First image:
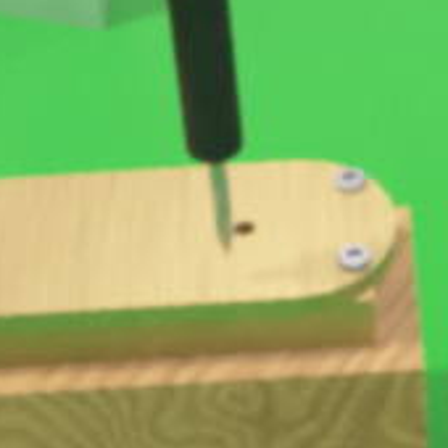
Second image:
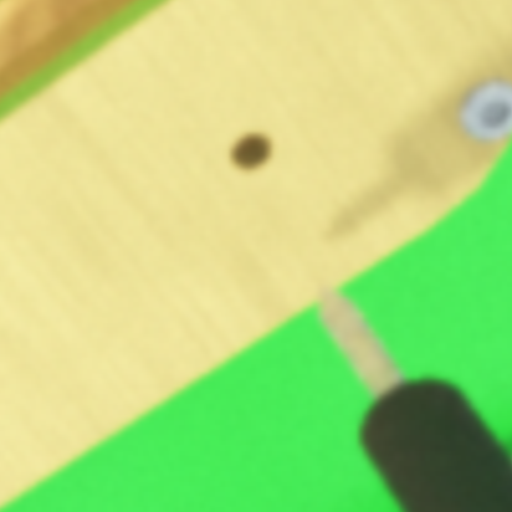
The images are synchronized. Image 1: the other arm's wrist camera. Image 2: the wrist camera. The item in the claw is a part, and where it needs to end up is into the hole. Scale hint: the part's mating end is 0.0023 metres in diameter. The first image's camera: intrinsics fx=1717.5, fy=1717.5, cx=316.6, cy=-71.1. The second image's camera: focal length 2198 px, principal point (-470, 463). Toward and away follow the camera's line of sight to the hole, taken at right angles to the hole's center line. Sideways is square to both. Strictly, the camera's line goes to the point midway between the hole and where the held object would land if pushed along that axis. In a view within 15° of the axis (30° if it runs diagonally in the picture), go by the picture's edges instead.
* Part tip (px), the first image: (227, 255)
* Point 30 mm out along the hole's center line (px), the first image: (222, 33)
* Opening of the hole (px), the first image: (244, 228)
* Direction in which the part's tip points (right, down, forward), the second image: [-0.04, -0.55, 0.83]
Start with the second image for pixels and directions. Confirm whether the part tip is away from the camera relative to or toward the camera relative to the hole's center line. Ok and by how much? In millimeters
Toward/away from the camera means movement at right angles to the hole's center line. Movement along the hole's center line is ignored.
Away, 9.4 mm
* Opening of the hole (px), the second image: (251, 151)
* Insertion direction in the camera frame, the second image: [-0.01, -0.54, 0.84]
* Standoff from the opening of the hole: 4.0 mm
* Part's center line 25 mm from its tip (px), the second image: (463, 495)
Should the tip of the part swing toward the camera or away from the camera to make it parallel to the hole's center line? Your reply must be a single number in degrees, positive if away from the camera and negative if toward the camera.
1
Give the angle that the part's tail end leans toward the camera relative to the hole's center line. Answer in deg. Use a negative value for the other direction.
-1
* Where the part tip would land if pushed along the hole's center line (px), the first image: (230, 280)
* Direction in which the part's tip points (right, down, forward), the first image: [0.06, 0.84, 0.54]
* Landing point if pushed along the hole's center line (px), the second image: (301, 258)
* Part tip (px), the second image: (319, 286)
